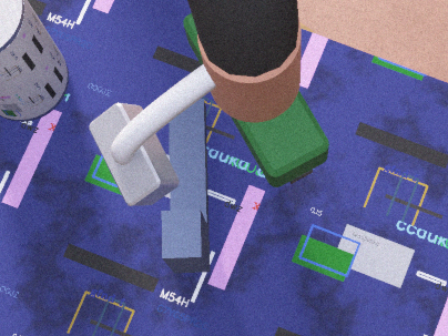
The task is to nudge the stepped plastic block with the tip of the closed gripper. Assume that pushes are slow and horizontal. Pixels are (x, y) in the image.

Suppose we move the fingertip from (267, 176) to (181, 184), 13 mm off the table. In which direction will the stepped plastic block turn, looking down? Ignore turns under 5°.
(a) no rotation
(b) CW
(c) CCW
c
